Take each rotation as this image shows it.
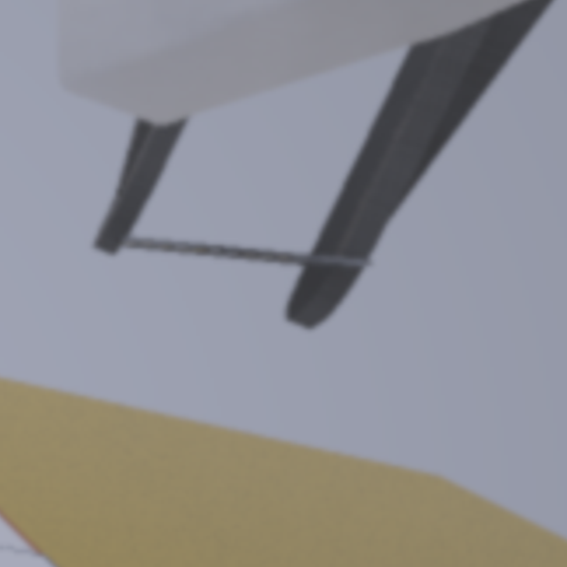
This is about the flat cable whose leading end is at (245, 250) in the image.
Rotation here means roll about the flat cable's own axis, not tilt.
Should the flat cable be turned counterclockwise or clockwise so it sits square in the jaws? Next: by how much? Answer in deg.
Clockwise, 14.6°
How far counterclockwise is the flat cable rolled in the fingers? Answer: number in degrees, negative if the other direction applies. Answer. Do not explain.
14.6
